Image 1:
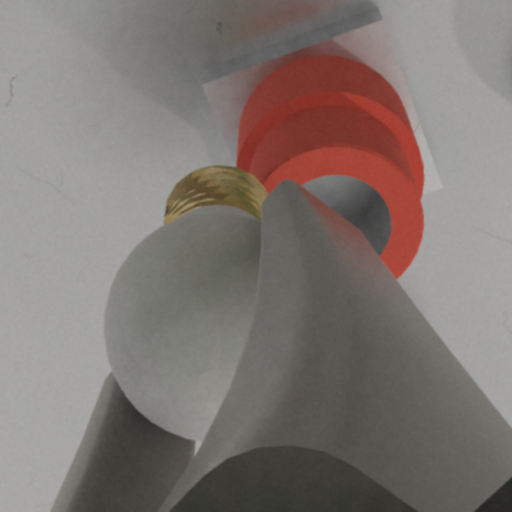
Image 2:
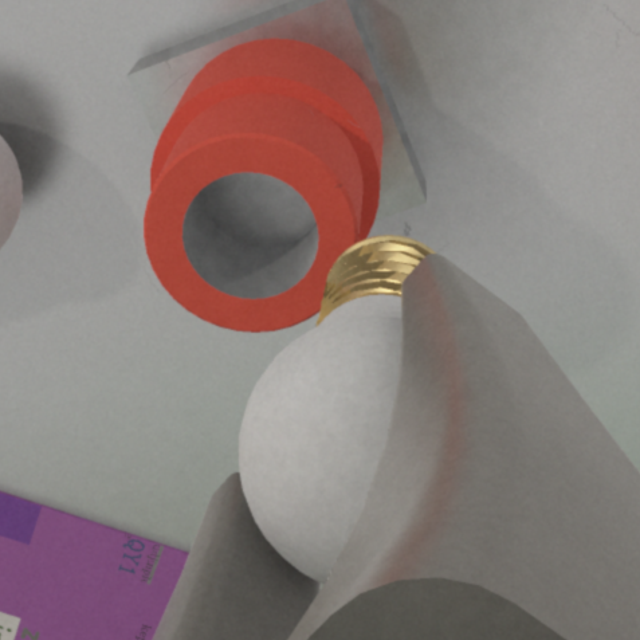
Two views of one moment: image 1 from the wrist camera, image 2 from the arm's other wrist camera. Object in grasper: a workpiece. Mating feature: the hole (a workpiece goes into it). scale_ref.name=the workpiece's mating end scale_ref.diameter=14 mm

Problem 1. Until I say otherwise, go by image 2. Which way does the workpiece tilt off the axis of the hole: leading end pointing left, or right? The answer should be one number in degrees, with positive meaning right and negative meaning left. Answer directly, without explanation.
1

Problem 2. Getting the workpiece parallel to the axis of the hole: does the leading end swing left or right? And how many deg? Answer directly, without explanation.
Left, 1 degree

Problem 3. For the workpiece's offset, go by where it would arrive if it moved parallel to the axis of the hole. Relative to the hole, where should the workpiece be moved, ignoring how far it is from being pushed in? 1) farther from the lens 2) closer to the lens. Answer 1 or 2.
2

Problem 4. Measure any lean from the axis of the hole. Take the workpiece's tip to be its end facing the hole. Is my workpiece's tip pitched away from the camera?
No.

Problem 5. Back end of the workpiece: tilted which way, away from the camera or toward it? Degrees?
Away from the camera, 3°

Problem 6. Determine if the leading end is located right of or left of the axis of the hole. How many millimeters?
Right, 15.6 mm

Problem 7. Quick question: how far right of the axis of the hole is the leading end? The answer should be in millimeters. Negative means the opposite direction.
15.6
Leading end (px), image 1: (218, 213)
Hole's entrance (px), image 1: (335, 226)
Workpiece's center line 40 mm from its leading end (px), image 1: (214, 385)
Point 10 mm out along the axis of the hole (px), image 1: (340, 262)
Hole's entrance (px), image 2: (250, 236)
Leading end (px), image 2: (390, 291)
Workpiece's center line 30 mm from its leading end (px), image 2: (373, 459)
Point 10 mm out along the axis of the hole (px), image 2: (238, 275)
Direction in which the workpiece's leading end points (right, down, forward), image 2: [0.09, -0.36, 0.93]
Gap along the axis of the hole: 4.9 mm
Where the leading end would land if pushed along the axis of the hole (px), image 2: (391, 272)
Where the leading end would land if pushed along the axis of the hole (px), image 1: (220, 197)

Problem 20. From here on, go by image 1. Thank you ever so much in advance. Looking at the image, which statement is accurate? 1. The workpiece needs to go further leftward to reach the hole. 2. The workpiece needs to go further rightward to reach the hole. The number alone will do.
2

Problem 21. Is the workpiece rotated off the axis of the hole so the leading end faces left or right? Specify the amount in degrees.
Left, 2 degrees

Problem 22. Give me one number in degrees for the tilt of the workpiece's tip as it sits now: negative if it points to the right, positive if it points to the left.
+2°

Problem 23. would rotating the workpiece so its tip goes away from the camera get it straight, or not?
no

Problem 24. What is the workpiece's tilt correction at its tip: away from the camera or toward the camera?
The tip needs 2° toward the camera.
